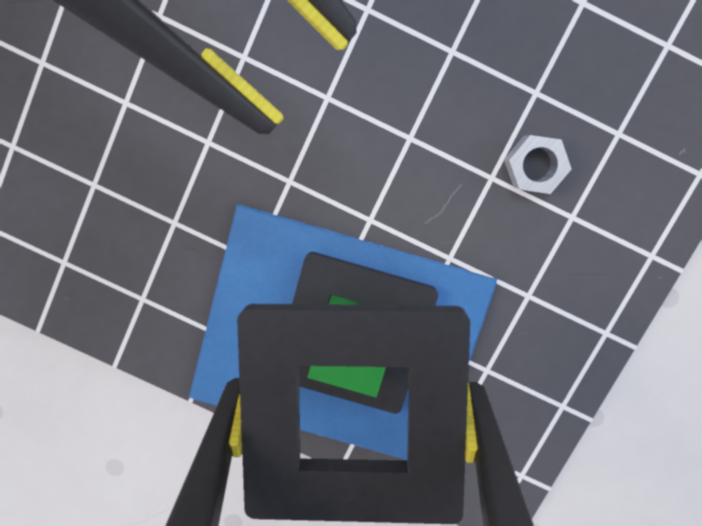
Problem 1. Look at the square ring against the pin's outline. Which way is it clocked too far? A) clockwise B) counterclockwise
B

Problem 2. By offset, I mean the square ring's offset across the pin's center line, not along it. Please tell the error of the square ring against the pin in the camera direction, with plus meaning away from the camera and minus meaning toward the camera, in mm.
-8 mm

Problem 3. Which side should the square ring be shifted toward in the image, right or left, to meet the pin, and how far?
Left, 2 mm

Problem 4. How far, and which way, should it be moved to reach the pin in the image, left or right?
2 mm left
